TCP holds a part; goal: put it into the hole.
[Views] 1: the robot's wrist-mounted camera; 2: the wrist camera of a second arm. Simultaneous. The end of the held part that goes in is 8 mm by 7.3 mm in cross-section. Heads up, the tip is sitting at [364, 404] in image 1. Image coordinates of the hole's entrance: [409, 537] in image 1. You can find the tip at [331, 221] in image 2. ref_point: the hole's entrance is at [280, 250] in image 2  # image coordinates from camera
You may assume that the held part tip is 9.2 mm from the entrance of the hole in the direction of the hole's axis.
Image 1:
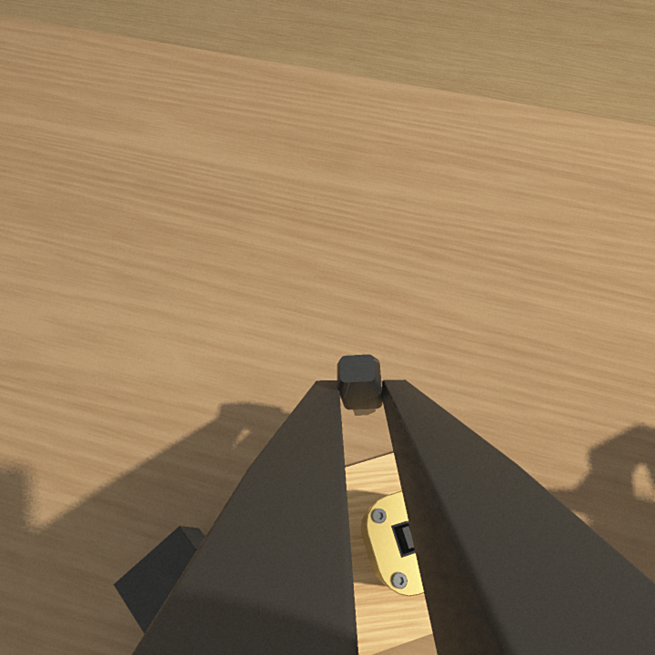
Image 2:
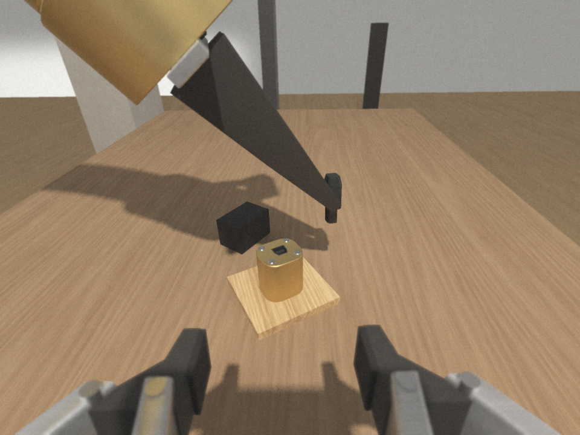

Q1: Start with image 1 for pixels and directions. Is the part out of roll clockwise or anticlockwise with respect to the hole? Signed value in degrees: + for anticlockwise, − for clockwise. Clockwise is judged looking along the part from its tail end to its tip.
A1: -16

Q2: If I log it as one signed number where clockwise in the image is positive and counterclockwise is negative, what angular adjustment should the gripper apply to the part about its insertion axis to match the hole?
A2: -16°

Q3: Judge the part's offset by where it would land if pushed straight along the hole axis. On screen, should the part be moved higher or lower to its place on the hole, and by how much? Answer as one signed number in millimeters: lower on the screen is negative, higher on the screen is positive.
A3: -42.3 mm

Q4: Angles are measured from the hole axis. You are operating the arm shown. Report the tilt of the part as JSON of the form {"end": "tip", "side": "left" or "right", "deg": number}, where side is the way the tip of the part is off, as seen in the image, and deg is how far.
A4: {"end": "tip", "side": "right", "deg": 7}
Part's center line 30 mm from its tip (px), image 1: [358, 375]
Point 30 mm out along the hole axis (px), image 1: [425, 535]
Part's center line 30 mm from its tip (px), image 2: [332, 183]
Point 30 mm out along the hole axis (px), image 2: [278, 214]
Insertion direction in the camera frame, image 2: [0.02, 0.85, 0.53]
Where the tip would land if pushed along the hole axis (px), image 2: [330, 231]
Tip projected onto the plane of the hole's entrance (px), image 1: [363, 411]
